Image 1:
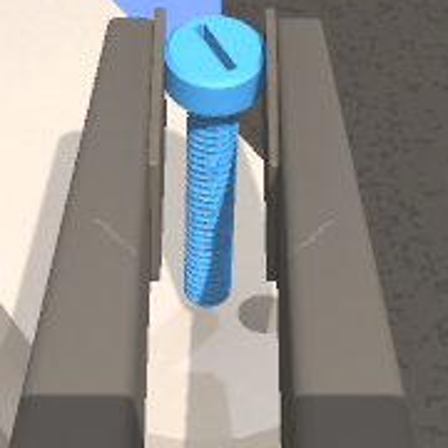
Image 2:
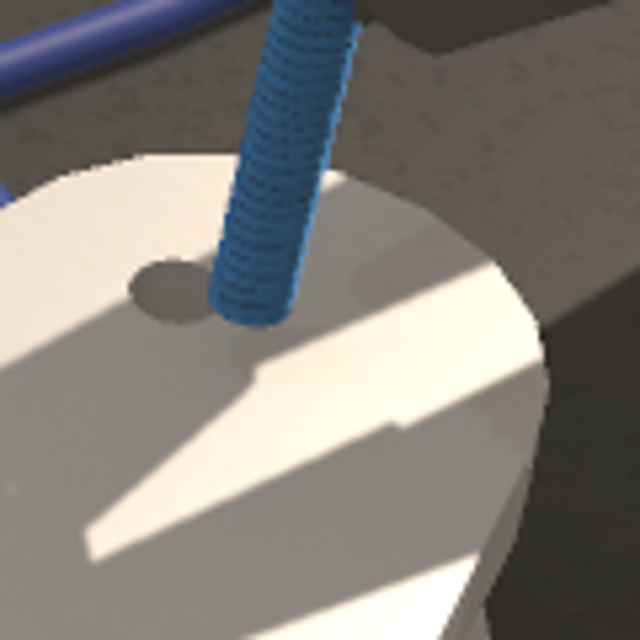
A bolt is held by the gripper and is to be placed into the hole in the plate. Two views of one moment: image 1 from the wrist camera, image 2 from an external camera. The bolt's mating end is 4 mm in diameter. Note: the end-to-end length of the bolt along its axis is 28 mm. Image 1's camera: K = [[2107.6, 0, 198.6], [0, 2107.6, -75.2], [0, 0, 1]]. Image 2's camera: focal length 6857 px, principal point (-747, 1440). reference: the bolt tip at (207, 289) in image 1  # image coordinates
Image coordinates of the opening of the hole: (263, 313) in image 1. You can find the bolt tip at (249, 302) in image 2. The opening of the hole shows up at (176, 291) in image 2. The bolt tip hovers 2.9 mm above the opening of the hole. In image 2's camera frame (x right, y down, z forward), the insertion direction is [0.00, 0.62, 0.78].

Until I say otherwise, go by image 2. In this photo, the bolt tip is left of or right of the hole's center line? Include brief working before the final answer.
Lower end at (249, 302), hole at (176, 291)
Gap along the axis ≈ 2.9 mm
Pushed straight in, it lands at (241, 349)
Its miss has a component of 73.2 px right
Scale that way ≈ 21.92 px/mm
Offset = 73.2 / 21.92 = 3.3 mm
Answer: Right

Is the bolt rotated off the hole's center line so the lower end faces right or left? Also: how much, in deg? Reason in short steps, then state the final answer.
Lower end at (249, 302)
10 mm back along its center line: (291, 123)
If it were straight, that would be at (275, 132)
The difference has a component of 14.4 px right
At about 22.74 px/mm, that's 14.4 / 22.74 = 0.6 mm
Its back end leans asin(0.6 / 10) = 3° that way, so its lower end points left
Answer: Left, 3°

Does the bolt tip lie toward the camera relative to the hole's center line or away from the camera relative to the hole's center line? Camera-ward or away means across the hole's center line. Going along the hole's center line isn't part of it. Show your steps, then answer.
Image 2: lower end at (249, 302), hole at (176, 291)
Image 1: lower end at (207, 289), hole at (263, 313)
Let g be the gap along the axis, d the offset away from image 2's camera, and s the offset to the right in image 2
s ≈ 3.3 mm
In image 2 it looks -0.1 mm out along the axis: 0.75 g + 0.66 d = -0.1
In image 1 it looks 1.8 mm out along the axis: 0.69 g - 0.48 d - 0.54 s = 1.8
Solving: g = 2.8 mm, d = -3.4 mm
Answer: Toward

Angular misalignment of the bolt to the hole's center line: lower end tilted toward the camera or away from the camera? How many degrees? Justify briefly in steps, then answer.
Lower end at (249, 302)
10 mm back along its center line: (291, 123)
If it were straight, that would be at (275, 132)
The difference has a component of 11.8 px away from the camera
At about 14.82 px/mm, that's 11.8 / 14.82 = 0.8 mm
Its back end leans asin(0.8 / 10) = 5° that way, so its lower end points toward the camera
Answer: Toward, 5°
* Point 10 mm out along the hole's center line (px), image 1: (266, 226)
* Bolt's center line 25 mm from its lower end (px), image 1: (214, 77)
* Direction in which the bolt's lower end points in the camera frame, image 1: [-0.02, 0.75, 0.66]
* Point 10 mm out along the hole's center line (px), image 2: (200, 123)
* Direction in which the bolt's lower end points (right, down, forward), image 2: [-0.08, 0.67, 0.74]
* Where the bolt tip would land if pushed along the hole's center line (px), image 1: (207, 314)
